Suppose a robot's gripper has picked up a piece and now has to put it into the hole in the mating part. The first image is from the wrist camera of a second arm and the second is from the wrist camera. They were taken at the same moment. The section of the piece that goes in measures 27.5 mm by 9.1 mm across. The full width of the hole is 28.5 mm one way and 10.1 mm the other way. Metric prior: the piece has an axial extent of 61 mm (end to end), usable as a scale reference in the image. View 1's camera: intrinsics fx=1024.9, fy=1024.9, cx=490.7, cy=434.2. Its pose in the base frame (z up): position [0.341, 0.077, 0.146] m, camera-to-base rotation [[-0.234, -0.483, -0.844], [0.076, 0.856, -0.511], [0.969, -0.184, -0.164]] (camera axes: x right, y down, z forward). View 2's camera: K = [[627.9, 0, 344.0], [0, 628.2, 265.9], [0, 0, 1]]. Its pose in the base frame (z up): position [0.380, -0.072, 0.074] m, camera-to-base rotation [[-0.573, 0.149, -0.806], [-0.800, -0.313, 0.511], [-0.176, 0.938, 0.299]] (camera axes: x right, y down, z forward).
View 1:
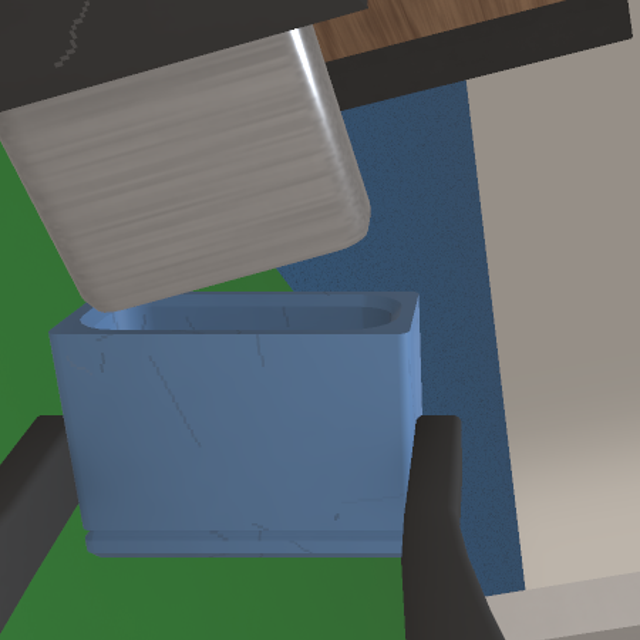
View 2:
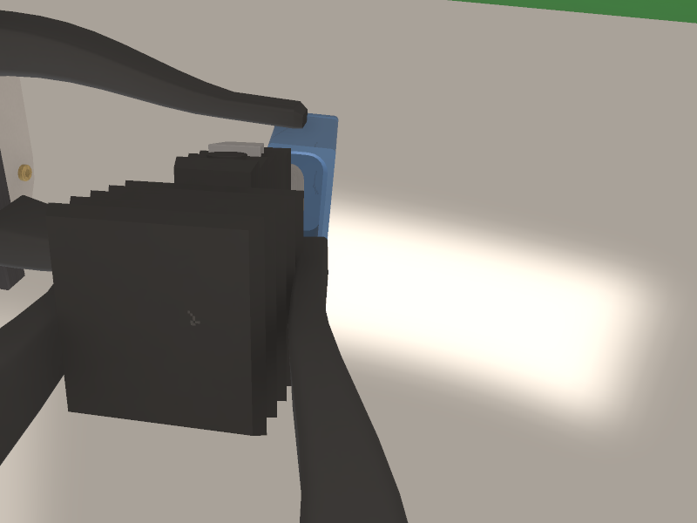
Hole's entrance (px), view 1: (244, 311)
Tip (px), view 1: (233, 261)
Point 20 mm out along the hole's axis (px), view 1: (223, 96)
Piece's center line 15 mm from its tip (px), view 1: (167, 104)
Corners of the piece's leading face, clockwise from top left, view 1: (108, 278), (366, 207), (368, 242), (90, 318)
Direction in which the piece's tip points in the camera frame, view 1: [0.23, 0.80, 0.56]
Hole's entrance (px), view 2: (297, 214)
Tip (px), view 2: (284, 224)
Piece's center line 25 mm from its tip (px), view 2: (246, 254)
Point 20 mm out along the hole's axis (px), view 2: (289, 259)
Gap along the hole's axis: 0.0055 m
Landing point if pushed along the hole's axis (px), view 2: (287, 213)
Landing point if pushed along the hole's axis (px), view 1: (238, 318)
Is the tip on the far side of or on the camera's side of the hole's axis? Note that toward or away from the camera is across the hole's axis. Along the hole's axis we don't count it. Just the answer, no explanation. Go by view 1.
Camera's side
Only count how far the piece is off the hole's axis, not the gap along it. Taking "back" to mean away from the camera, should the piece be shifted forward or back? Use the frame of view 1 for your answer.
back
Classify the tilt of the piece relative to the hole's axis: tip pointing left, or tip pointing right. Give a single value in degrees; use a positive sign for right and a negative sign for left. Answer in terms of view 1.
15.8
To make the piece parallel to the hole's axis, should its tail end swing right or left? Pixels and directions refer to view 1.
Right
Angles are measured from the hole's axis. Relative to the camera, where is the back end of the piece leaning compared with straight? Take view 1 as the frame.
Toward the camera
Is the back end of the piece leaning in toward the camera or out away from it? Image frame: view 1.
toward
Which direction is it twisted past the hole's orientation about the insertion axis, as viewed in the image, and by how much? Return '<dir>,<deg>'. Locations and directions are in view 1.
counterclockwise,5.7
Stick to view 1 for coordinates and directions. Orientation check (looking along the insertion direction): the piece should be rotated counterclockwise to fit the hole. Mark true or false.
False
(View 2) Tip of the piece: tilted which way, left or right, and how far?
12.9° to the right
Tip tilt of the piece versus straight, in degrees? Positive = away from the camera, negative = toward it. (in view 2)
+12.2°
